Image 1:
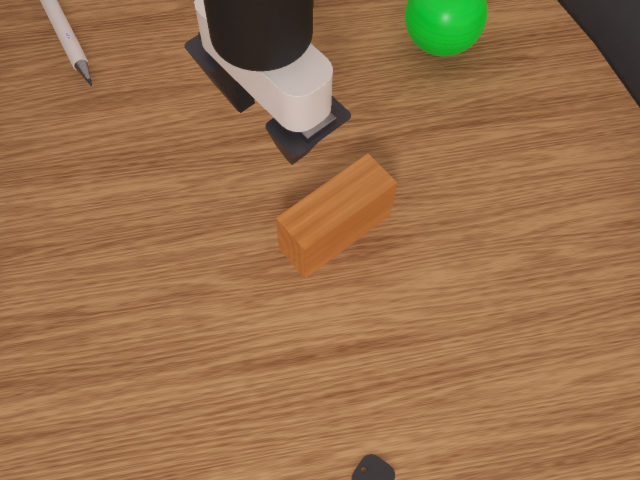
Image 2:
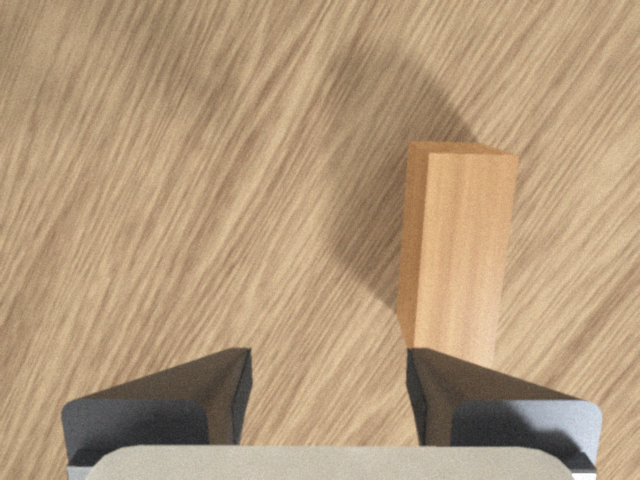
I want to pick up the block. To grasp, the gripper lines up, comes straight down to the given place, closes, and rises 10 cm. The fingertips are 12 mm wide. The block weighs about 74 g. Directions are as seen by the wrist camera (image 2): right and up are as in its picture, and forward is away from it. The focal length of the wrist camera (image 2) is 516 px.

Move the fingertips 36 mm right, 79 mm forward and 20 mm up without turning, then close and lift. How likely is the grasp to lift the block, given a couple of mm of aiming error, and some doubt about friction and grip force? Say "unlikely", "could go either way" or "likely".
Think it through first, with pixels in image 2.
Open fingertips: (355, 279) and (457, 279)
Their height above the table: 10 mm
Way in: a finger hits the block at (481, 327).
Answer: unlikely

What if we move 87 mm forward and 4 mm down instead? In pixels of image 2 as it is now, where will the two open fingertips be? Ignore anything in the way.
(276, 329) and (375, 329)

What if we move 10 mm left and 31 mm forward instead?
(236, 344) and (364, 345)

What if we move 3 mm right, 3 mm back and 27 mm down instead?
(260, 461) and (417, 462)

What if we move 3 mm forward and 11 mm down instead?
(253, 399) and (404, 399)

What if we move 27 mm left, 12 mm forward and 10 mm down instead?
(172, 386) and (314, 386)

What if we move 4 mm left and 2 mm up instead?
(237, 360) and (391, 360)
